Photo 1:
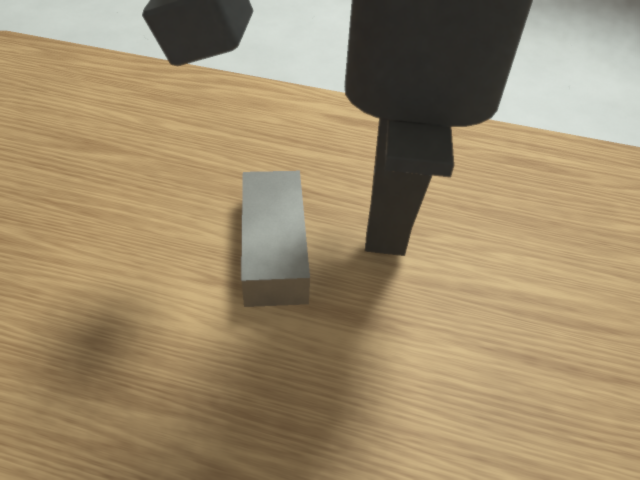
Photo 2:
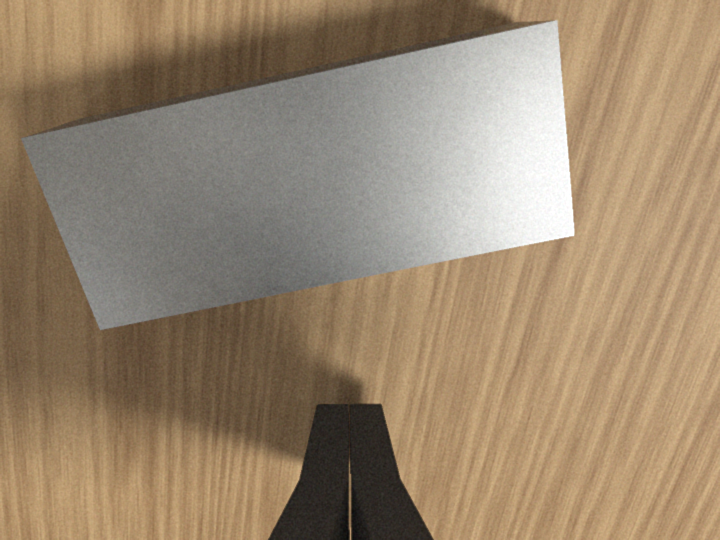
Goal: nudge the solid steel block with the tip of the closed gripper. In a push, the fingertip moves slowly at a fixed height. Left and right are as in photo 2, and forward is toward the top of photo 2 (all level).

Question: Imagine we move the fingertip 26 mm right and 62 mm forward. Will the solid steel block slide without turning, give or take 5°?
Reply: No.
